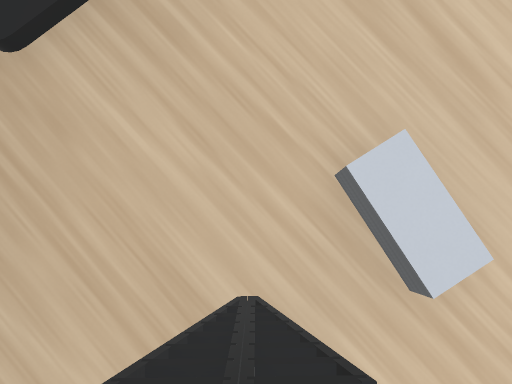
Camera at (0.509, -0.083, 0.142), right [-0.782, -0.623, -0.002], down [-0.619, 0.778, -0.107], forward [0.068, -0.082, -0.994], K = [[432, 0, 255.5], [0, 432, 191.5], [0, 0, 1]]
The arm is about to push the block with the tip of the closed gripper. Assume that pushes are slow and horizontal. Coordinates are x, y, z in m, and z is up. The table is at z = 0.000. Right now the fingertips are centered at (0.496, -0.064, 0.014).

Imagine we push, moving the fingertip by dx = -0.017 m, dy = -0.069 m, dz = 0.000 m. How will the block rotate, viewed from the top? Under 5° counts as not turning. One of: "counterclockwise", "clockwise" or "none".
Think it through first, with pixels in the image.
The push goes from (248, 318) to (437, 171).
In the image, it goes mostly right.
The center of mass is at (407, 213). Projected to the push's height, it's at (412, 213).
The push's line passes above the center of mass.
Pushing right, above the center of mass, turns it clockwise.
Answer: clockwise
